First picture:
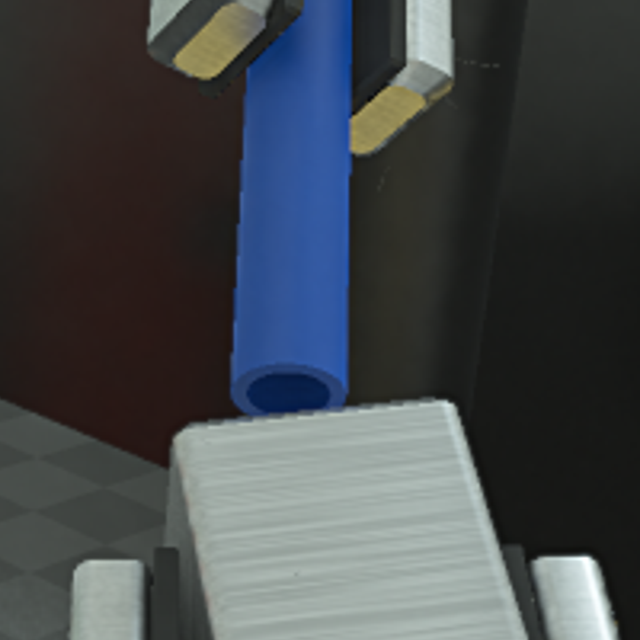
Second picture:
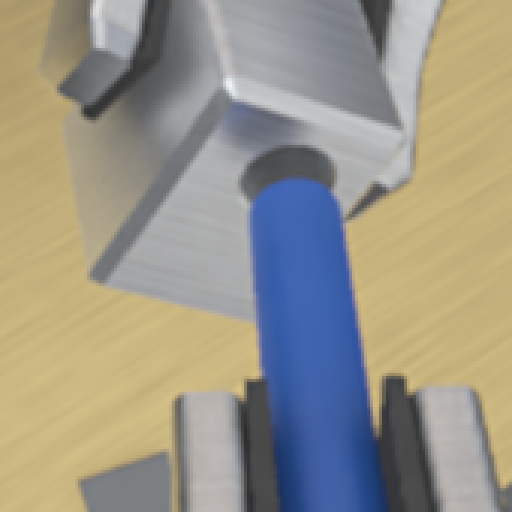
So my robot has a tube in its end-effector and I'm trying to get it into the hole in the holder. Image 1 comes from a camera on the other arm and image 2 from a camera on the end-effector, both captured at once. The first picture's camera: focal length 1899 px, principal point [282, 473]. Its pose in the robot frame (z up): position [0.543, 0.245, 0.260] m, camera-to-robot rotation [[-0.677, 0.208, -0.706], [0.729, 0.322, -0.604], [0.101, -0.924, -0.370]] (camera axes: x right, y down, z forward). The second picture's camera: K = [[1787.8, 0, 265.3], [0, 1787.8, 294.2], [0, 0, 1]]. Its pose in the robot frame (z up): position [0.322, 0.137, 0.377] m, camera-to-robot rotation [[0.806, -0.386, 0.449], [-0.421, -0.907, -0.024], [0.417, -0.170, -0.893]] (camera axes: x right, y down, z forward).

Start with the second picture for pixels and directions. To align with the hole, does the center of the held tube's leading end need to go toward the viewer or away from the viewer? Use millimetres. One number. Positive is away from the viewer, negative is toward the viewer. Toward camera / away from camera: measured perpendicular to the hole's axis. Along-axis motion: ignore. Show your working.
The second picture: tip at [295, 218], hole at [287, 181]
The first picture: tip at [288, 394], hole at [288, 470]
Let g be the gap along the axis, d the offset away from the second picture's camera, and s the offset to the right in the second picture
s ≈ -0.3 mm
In the second picture it looks 4.2 mm out along the axis: 0.73 g + 0.69 d = 4.2
In the first picture it looks 6.7 mm out along the axis: 0.84 g - 0.31 d + 0.45 s = 6.7
Solving: g = 7.5 mm, d = -1.8 mm
Answer: 1.8

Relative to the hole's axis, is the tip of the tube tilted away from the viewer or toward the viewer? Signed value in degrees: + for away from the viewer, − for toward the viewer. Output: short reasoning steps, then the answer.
If it were straight, the tube would be seen about 48° from end-on
It's seen about 35° from end-on
Its back end leans 48 - 35 = 13° toward the viewer, so its tip points away from the viewer
Answer: 13

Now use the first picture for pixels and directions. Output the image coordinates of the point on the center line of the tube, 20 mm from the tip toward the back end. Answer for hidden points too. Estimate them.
[294, 219]

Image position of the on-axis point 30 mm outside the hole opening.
[228, 222]

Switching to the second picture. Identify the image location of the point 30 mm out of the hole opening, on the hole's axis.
[344, 382]

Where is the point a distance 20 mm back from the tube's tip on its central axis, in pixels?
[308, 330]

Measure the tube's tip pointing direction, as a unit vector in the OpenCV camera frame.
[-0.05, -0.61, 0.79]

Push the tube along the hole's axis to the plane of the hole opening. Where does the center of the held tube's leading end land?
[282, 171]

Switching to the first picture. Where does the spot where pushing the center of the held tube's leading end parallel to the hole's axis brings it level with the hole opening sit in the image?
[305, 461]

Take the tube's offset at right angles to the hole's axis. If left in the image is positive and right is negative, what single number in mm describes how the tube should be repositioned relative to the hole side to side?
+1.7 mm

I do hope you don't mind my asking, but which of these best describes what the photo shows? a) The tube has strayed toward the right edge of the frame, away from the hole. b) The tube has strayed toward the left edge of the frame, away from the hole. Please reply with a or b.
a
